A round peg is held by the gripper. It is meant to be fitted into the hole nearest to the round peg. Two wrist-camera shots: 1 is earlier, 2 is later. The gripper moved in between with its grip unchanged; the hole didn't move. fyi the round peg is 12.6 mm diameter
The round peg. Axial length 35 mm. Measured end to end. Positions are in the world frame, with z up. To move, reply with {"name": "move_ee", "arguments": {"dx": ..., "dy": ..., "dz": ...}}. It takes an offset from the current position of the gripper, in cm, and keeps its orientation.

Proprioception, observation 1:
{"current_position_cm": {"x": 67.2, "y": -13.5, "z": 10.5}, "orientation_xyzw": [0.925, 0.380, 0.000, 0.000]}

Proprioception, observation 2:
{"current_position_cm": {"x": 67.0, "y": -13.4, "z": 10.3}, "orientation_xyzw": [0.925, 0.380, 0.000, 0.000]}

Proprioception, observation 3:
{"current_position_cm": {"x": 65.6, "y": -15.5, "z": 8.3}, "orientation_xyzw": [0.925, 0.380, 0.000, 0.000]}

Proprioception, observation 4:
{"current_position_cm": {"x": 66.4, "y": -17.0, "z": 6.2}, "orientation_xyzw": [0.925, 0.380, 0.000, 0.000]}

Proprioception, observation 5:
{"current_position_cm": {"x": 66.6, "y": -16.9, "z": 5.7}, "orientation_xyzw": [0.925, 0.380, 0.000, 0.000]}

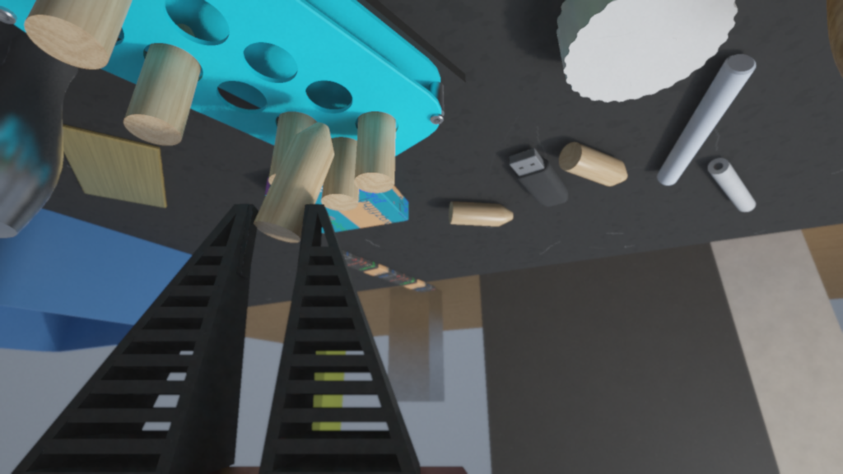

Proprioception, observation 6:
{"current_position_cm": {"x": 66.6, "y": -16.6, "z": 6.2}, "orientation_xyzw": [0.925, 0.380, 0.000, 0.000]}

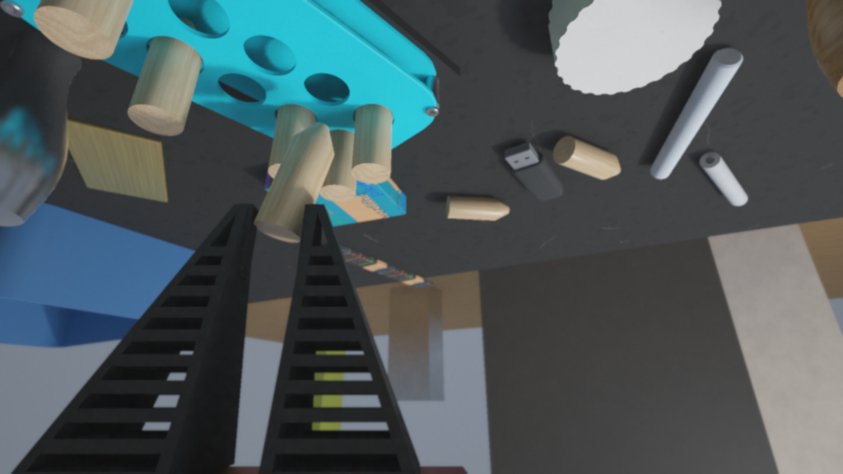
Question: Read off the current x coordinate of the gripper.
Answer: 66.6
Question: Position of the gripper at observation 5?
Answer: {"x": 66.6, "y": -16.9, "z": 5.7}
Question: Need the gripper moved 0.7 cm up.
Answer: {"name": "move_ee", "arguments": {"dx": 0.0, "dy": 0.0, "dz": 0.7}}
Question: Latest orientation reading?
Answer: [0.925, 0.380, 0.000, 0.000]
